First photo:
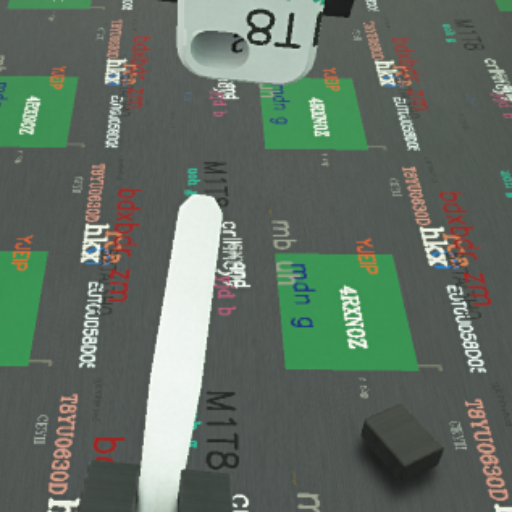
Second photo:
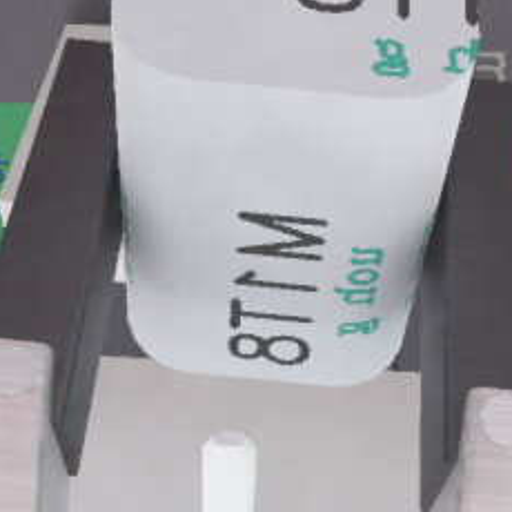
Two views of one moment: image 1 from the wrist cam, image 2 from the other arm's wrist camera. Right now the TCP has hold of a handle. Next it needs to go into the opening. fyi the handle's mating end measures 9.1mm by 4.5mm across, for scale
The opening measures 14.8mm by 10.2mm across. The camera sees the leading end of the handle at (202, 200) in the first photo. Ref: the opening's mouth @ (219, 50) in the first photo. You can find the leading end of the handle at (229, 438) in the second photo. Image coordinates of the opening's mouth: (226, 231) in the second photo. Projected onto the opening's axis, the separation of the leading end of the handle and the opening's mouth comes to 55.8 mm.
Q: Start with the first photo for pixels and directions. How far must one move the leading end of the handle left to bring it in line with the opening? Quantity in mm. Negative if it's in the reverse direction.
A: +2.1

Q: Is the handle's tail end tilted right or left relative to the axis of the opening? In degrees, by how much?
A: Right, 1°

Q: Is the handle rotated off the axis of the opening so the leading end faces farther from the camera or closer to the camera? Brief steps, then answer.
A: If it were straight, the handle would be seen about 44° from end-on
It's seen about 40° from end-on
Its tail end leans 44 - 40 = 4° closer to the camera, so its leading end points farther from the camera
So: Farther

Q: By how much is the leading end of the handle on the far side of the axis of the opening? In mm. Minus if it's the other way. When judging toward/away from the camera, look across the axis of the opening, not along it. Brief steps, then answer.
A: The first photo: leading end at (202, 200), opening at (219, 50)
The second photo: leading end at (229, 438), opening at (226, 231)
Let g be the gap along the axis, d the offset away from the first photo's camera, and s the offset to the right in the first photo
s ≈ 2.1 mm
In the first photo it looks 29.3 mm out along the axis: 0.57 g + 0.82 d - 0.01 s = 29.3
In the second photo it looks 33.7 mm out along the axis: 0.56 g - 0.83 d - 0.02 s = 33.7
Solving: g = 55.8 mm, d = -3.0 mm
So: -3.0
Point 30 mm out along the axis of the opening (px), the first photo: (205, 129)
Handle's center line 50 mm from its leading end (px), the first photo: (175, 385)
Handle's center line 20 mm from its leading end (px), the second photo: (228, 496)
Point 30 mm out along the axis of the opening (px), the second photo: (221, 343)
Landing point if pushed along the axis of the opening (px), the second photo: (242, 250)
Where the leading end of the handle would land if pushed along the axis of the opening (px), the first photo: (230, 40)

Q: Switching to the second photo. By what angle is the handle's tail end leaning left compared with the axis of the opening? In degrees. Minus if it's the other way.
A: -1
